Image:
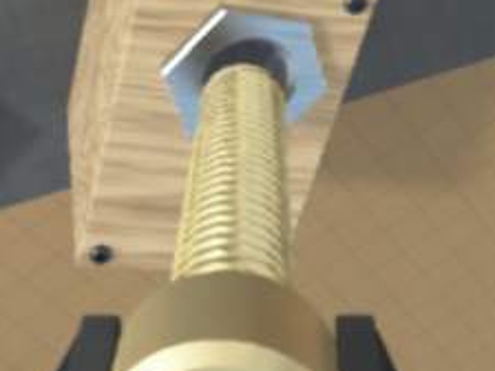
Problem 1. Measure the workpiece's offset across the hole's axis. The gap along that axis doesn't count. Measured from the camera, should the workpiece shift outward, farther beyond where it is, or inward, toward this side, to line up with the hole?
Inward
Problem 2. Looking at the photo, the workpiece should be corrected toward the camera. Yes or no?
Yes
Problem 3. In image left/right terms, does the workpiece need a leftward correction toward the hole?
No
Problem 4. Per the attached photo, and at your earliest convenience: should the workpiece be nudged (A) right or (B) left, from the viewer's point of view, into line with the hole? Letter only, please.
A
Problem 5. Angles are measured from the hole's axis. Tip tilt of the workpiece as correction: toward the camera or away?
As correction, the tip should be tilted 12.8° toward the camera.
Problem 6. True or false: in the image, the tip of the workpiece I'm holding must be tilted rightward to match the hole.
False
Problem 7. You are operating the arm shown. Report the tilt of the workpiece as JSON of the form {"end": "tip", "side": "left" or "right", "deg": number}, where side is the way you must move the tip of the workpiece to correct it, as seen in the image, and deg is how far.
{"end": "tip", "side": "left", "deg": 9.9}
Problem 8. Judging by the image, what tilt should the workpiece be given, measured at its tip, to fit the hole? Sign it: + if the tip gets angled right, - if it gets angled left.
-9.9°
